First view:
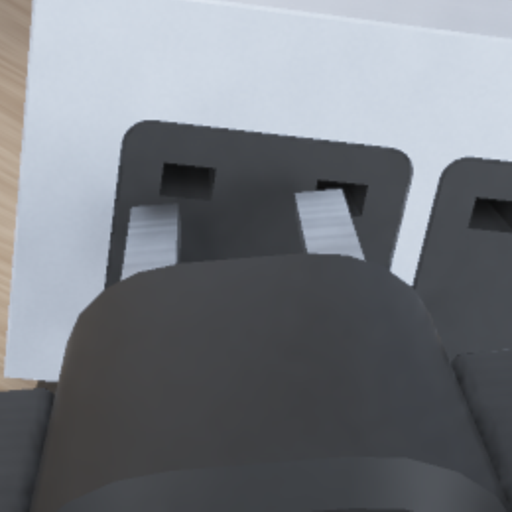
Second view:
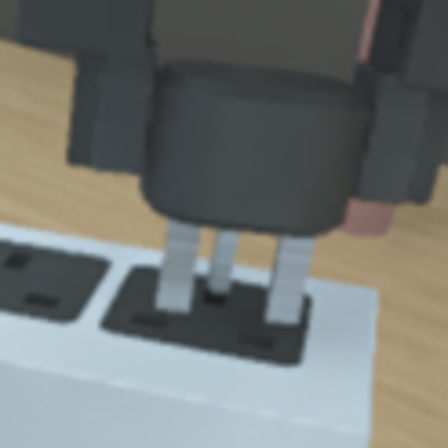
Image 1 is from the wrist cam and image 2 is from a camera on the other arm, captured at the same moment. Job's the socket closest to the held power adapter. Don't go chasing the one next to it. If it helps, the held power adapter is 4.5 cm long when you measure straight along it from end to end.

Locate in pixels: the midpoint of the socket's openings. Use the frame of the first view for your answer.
(253, 248)

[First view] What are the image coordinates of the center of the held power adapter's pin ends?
(242, 263)

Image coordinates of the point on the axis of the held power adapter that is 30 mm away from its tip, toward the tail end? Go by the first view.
(259, 467)

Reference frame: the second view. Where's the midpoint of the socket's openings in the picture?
(209, 311)

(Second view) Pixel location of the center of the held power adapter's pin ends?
(220, 299)

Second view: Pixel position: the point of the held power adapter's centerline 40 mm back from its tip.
(255, 104)

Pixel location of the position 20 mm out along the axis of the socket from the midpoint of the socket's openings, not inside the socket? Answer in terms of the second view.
(223, 222)

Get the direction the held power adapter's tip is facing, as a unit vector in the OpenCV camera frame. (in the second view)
[-0.10, 0.90, 0.42]

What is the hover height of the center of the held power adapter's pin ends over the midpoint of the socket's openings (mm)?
2.9 mm

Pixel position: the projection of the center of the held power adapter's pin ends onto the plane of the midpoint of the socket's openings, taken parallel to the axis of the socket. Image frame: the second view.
(218, 311)

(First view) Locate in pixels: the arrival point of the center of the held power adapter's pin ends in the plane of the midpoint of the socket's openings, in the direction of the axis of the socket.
(240, 251)

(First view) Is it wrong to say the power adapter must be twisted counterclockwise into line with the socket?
Yes

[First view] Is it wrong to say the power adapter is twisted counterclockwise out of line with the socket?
No

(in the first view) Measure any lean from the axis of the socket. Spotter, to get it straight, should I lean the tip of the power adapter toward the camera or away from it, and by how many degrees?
Away from the camera, 7°

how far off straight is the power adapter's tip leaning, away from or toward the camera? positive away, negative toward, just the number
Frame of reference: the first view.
-7°

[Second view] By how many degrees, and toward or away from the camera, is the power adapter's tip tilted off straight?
8 degrees, toward the camera.

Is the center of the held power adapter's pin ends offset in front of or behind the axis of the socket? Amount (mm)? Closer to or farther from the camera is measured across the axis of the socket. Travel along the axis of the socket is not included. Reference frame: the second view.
behind, 0.5 mm

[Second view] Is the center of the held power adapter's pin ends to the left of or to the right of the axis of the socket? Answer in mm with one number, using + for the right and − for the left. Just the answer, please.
1.9
